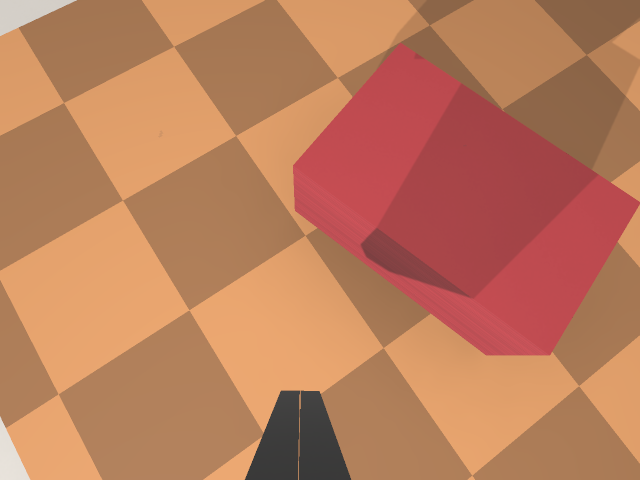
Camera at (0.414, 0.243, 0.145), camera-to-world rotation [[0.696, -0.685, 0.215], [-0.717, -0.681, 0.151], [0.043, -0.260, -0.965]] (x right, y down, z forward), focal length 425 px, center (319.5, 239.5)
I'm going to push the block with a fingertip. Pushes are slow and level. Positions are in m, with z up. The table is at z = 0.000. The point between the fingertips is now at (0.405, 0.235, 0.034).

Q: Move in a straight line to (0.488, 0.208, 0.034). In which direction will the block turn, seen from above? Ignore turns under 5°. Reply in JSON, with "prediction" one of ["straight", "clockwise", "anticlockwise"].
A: {"prediction": "anticlockwise"}

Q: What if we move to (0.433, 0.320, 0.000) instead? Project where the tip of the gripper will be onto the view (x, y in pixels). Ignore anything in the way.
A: (188, 163)

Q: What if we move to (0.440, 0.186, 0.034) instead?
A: (541, 440)
